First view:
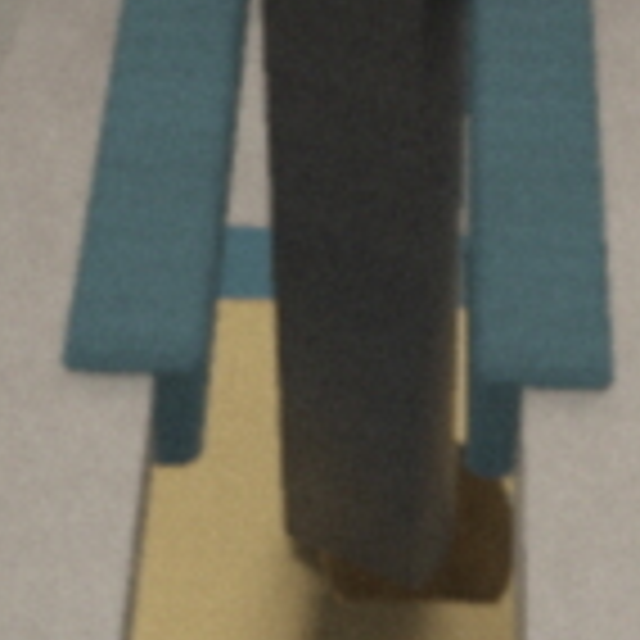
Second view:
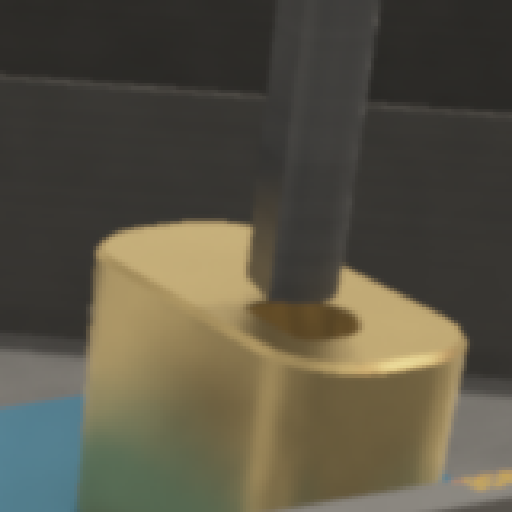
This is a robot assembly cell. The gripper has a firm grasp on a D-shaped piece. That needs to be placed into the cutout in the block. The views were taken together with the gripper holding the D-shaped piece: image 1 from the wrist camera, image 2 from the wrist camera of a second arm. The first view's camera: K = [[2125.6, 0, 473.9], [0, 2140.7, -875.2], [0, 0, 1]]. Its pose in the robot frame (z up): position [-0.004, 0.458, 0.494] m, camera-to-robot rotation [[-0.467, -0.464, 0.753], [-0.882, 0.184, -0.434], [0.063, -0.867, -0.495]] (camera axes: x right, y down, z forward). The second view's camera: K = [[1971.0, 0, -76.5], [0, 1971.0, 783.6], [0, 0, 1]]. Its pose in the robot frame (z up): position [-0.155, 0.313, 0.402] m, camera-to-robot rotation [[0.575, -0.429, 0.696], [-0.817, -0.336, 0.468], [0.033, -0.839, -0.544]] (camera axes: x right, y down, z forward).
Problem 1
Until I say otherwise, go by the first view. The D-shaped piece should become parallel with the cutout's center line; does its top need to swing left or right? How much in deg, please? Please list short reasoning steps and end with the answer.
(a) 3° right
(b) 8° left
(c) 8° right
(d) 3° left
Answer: Lower end at (368, 512)
50 mm back along its center line: (364, 75)
If it were straight, that would be at (398, 92)
The difference has a component of 34.9 px left
At about 15.21 px/mm, that's 34.9 / 15.21 = 2.3 mm
Its top leans asin(2.3 / 50) = 3° that way, so its lower end points right
So: a

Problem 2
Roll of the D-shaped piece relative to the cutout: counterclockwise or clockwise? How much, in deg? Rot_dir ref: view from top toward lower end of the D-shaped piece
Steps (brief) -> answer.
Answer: Across its lower end, its midline runs from (290, 480) to (449, 544)
Matched to the cutout, that would run from (282, 511) to (455, 513)
So it's rolled about 20° clockwise
So: 20° clockwise

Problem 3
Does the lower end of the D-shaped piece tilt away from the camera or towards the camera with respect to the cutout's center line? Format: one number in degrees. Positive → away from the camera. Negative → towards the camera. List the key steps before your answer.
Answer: Lower end at (368, 512)
50 mm back along its center line: (364, 75)
If it were straight, that would be at (398, 92)
The difference has a component of 14.7 px away from the camera
At about 13.58 px/mm, that's 14.7 / 13.58 = 1.1 mm
Its top leans asin(1.1 / 50) = 1° that way, so its lower end points towards the camera
So: -1

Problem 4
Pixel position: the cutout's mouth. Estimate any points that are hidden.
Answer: (420, 533)

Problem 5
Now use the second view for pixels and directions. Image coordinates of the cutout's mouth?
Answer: (301, 318)

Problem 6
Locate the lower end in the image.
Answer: (285, 288)

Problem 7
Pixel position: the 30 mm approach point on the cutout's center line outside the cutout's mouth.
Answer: (336, 74)

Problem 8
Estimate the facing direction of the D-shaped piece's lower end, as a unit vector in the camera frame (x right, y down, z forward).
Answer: [-0.03, 0.87, 0.50]

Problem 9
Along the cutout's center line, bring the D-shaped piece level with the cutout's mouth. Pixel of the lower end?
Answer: (283, 308)

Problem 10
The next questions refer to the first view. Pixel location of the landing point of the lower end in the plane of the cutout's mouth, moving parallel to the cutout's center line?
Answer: (367, 530)
